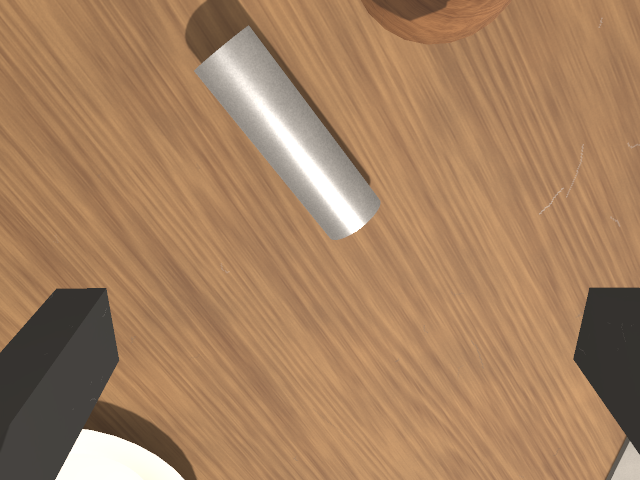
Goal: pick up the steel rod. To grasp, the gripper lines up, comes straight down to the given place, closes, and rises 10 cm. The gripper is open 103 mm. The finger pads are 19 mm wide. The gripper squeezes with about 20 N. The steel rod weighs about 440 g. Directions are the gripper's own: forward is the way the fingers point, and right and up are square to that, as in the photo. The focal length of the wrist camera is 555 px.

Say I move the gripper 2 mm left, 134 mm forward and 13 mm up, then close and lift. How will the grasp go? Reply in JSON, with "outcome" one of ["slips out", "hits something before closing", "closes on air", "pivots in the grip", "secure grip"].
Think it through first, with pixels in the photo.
Open fingertips: [207, 128] and [447, 128]
Their height above the table: 7 mm
Way in: clear.
The fingers overlap it by 21 mm from their tips.
Width at the pads: 44 mm
Once gripped, the pads press on it head-on.
Weight: about 440 g
Center of mass: [292, 138], 3 mm horizontally from the middle of where it's gripped
The pads can hold that.
Answer: {"outcome": "secure grip"}
